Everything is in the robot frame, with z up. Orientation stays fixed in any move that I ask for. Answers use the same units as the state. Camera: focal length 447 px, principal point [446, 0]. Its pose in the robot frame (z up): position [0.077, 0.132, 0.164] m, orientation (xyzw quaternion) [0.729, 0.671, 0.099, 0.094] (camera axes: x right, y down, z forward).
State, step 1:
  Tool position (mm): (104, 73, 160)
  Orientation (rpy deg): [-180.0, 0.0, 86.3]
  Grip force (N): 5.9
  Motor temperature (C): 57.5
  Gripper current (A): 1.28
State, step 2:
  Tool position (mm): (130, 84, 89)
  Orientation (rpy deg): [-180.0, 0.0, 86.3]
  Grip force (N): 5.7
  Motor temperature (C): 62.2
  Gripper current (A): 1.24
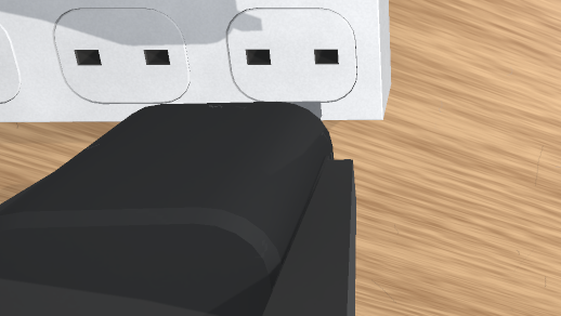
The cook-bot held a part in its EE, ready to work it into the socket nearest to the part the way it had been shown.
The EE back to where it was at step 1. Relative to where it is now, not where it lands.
(-26, -11, 71)

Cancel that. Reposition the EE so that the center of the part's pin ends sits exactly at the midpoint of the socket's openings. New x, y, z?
(131, 80, 53)

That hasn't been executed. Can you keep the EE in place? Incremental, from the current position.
(0, 0, 0)
